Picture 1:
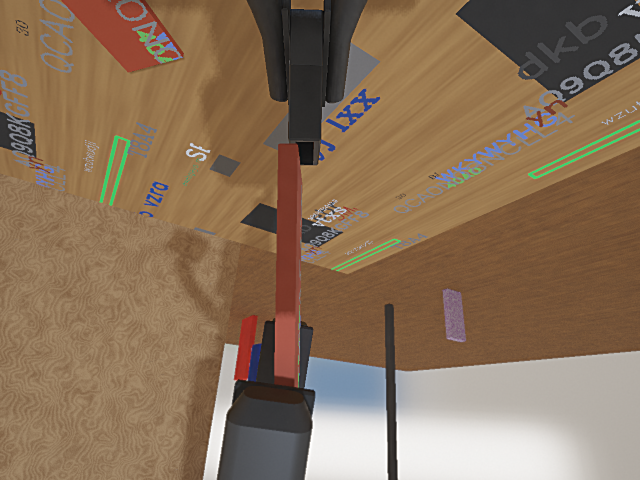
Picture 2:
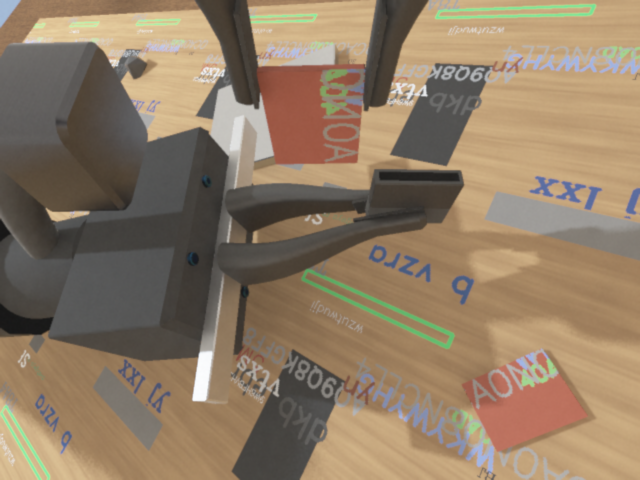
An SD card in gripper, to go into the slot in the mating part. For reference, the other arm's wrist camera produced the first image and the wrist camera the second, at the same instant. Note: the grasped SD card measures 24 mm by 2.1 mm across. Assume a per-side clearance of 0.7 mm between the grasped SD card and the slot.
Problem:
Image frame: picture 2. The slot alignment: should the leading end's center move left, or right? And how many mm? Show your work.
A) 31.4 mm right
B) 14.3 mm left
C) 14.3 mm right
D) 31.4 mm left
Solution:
Leading end at (316, 161), slot at (419, 176)
Gap along the axis ≈ 8.0 mm
Pushed straight in, it lands at (316, 177)
Its miss has a component of 100.3 px left
Scale that way ≈ 3.19 px/mm
Offset = 100.3 / 3.19 = 31.4 mm
Final answer: A
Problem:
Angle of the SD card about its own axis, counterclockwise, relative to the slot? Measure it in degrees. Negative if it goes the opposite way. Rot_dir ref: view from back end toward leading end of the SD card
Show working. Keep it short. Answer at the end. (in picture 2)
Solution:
Across its leading end, its midline runs from (276, 162) to (357, 160)
Matched to the slot, that would run from (276, 162) to (357, 160)
So it's rolled about 0°
Final answer: 0
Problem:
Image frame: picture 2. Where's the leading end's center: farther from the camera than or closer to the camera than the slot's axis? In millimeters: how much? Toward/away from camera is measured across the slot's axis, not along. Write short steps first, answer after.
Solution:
Picture 2: leading end at (316, 161), slot at (419, 176)
Picture 1: leading end at (293, 167), slot at (305, 155)
Let g be the gap along the axis, d the offset away from picture 2's camera, and s the offset to the right in picture 2
s ≈ -31.5 mm
In picture 2 it looks -5.8 mm out along the axis: 0.64 g + 0.75 d + 0.15 s = -5.8
In picture 1 it looks 1.7 mm out along the axis: 0.98 g + 0.04 d + 0.19 s = 1.7
Solving: g = 8.2 mm, d = -8.4 mm
Final answer: closer, 8.4 mm
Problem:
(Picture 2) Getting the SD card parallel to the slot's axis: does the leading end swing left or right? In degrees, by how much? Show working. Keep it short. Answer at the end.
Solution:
Leading end at (316, 161)
30 mm back along its center line: (311, 75)
If it were straight, that would be at (317, 75)
The difference has a component of 6.5 px left
At about 4.37 px/mm, that's 6.5 / 4.37 = 1.5 mm
Its back end leans asin(1.5 / 30) = 3° that way, so its leading end points right
Final answer: left, 3°
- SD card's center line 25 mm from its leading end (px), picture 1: (290, 349)
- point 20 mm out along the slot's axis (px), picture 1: (303, 244)
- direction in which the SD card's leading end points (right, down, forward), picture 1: [0.01, -1.00, 0.02]
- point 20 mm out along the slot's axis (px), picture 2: (437, 131)
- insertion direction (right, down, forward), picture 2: [-0.02, 0.46, 0.89]
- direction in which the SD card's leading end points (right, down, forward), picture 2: [0.03, 0.47, 0.88]
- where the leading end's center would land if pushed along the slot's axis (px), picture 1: (294, 108)
